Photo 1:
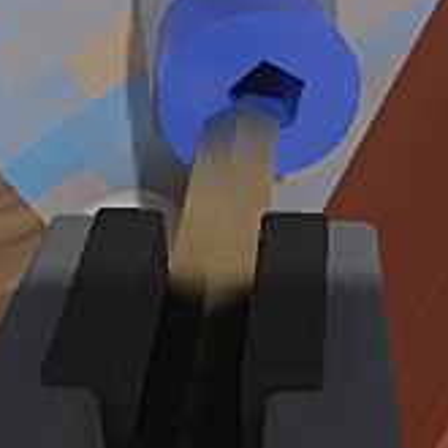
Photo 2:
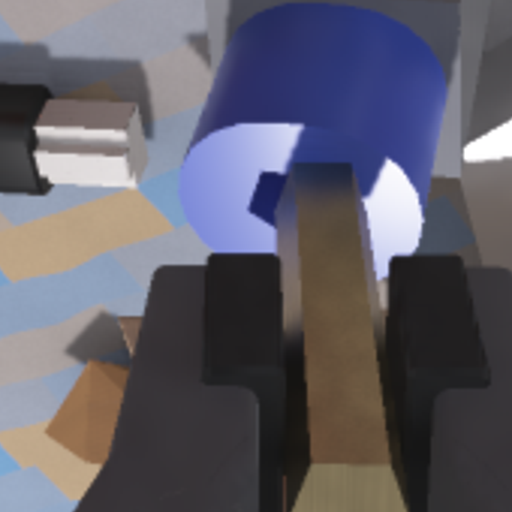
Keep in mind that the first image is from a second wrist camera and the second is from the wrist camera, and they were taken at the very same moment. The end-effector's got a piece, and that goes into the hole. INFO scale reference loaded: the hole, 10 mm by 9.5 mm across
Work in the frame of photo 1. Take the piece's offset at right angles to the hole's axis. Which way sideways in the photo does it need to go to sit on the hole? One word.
right

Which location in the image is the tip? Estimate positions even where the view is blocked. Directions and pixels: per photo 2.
(321, 198)

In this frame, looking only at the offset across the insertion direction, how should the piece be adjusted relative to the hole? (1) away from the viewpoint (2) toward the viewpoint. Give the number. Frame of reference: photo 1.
2

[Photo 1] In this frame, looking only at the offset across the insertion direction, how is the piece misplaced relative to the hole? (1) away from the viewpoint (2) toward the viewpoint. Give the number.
1

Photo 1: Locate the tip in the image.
(242, 130)

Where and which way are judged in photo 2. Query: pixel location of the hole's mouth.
(292, 204)

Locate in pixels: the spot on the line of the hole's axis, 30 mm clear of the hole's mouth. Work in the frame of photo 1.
(309, 223)

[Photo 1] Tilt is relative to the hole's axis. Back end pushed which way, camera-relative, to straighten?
Toward the camera.

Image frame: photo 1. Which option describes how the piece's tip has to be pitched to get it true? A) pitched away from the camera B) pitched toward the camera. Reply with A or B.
A

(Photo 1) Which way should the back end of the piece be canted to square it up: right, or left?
It should be canted right.

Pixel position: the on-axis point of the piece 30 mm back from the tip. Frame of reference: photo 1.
(206, 343)

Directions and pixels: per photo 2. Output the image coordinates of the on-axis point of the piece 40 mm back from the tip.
(343, 445)

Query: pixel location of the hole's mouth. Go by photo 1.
(266, 98)

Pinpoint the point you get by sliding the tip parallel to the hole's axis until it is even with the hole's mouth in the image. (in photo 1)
(241, 124)

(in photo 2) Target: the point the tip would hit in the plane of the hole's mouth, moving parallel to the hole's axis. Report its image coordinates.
(324, 186)
